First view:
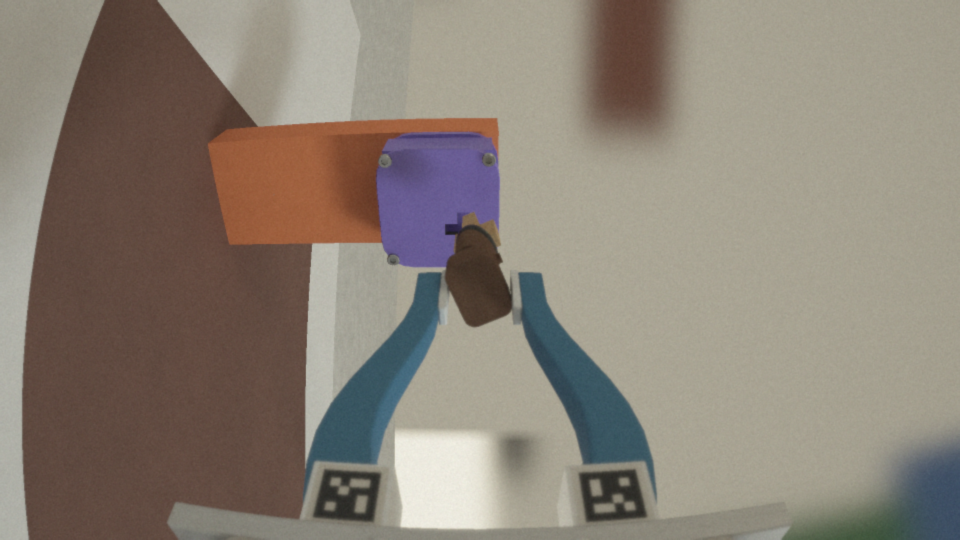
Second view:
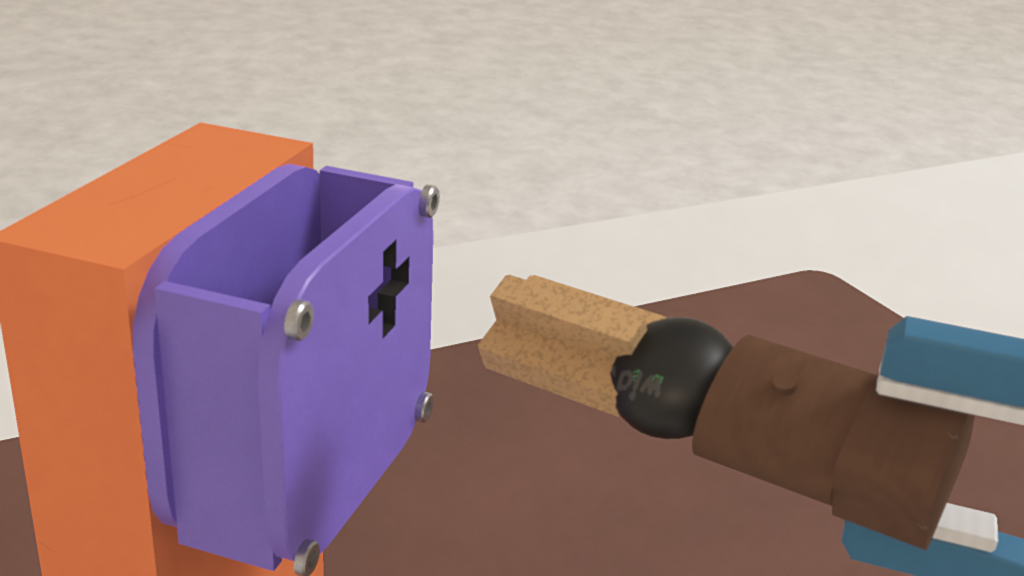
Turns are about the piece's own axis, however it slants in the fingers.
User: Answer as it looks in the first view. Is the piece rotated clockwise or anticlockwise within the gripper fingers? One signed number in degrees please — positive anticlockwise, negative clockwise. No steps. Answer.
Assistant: 23

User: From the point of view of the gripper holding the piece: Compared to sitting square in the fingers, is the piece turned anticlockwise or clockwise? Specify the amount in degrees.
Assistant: anticlockwise, 23°

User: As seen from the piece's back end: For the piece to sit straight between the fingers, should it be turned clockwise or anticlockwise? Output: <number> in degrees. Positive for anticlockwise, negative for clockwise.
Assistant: -23

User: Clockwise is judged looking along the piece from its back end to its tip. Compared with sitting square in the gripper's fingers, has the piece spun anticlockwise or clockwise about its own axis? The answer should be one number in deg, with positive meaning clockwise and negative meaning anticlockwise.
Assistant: -23
